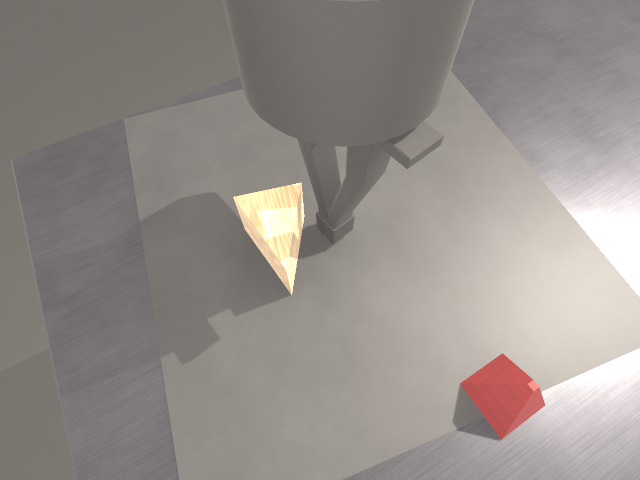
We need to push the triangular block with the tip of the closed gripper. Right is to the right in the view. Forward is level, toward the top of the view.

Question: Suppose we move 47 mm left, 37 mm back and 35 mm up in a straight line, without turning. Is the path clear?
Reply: No
